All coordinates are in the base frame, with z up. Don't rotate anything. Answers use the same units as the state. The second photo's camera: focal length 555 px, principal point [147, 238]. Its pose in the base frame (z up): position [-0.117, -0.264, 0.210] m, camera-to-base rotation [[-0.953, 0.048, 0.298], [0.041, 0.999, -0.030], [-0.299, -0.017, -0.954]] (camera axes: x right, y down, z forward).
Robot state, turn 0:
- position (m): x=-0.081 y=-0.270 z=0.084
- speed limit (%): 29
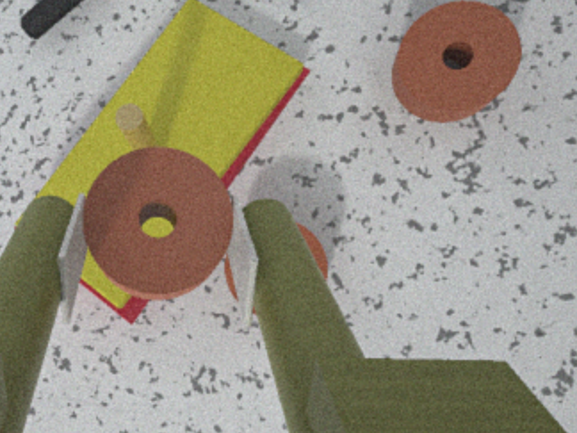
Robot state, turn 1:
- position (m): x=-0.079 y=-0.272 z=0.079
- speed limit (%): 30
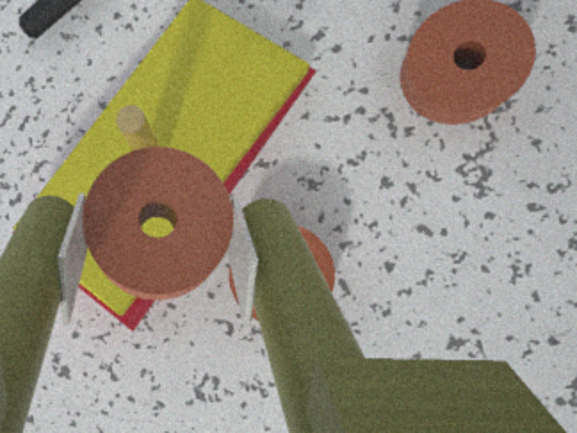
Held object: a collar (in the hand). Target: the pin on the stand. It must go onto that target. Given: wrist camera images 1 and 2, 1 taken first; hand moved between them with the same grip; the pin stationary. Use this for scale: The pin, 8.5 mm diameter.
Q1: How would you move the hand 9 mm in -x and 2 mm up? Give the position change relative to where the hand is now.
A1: x=-0.009 y=0.000 z=0.002
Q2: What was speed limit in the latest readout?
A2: 30%
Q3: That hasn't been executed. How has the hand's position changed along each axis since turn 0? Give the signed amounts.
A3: x=0.002 y=-0.002 z=-0.005
